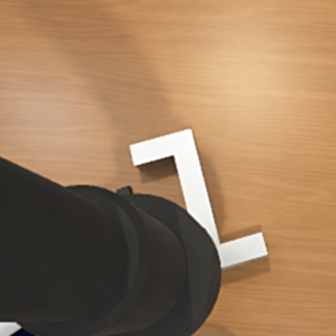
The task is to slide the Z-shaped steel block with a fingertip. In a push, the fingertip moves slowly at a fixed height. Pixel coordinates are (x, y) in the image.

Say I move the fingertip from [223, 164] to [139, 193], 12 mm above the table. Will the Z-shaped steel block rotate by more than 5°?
Yes.
